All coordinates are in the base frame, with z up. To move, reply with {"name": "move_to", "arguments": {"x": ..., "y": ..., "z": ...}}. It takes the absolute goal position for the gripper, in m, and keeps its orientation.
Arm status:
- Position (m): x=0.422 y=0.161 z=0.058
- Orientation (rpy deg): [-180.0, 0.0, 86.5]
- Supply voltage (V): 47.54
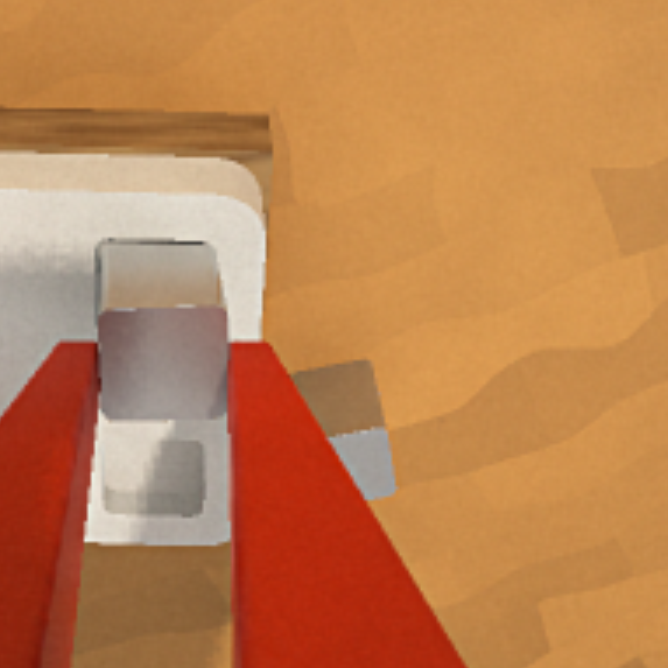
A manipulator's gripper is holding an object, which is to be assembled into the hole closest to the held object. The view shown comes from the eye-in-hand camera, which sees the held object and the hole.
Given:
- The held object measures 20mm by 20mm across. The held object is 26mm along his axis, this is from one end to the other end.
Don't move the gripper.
{"name": "move_to", "arguments": {"x": 0.422, "y": 0.161, "z": 0.058}}

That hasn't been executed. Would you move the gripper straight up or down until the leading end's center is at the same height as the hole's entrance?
{"name": "move_to", "arguments": {"x": 0.422, "y": 0.161, "z": 0.053}}

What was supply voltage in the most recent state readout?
47.54 V
